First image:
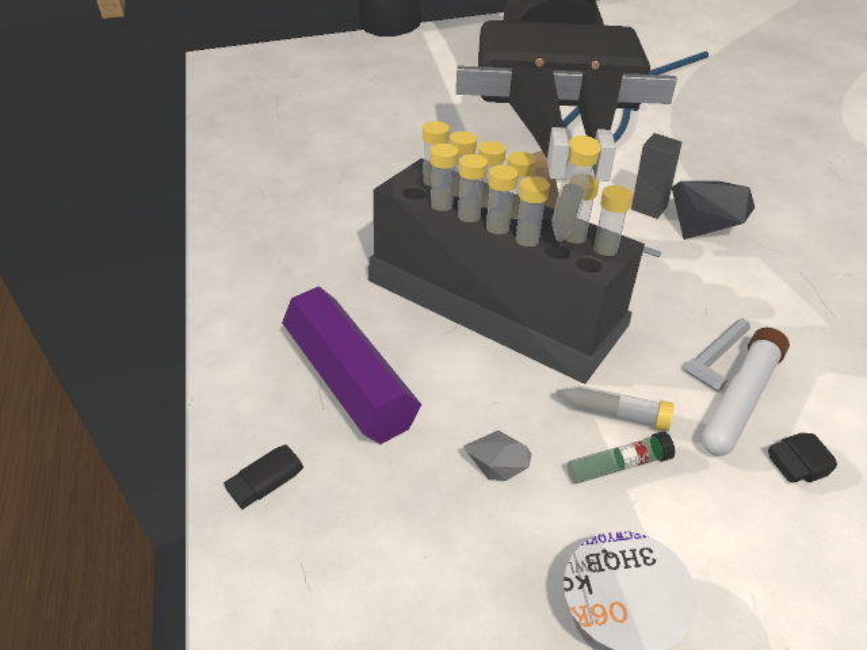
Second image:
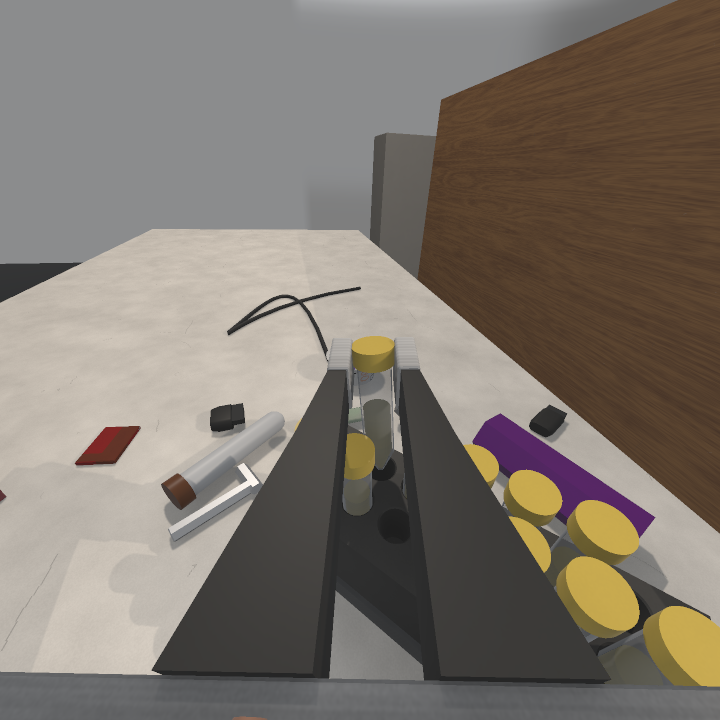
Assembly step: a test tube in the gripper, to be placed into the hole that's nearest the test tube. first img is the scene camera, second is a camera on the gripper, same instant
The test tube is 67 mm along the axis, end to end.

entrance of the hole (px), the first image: (558, 251)
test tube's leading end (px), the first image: (559, 239)
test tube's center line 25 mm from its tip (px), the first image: (568, 207)
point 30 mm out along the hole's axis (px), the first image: (565, 207)
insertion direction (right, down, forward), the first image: [-0.04, 0.75, 0.66]
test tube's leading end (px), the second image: (380, 467)
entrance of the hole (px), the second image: (381, 467)
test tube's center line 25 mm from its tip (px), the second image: (378, 428)
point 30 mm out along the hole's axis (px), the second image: (381, 428)
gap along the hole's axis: 5.4 mm
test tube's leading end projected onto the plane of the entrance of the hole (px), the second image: (380, 473)
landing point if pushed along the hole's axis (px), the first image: (558, 247)
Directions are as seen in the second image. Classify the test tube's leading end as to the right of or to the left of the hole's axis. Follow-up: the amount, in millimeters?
0.3 mm left
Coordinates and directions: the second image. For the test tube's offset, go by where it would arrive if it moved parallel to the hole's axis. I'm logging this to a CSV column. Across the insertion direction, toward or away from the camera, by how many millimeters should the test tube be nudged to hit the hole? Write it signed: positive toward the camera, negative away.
-3.7
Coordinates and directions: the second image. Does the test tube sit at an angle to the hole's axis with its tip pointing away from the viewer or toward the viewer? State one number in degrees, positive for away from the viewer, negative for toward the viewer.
-8
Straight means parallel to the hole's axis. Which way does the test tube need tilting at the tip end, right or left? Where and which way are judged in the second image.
Left
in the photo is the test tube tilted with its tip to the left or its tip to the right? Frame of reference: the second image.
right
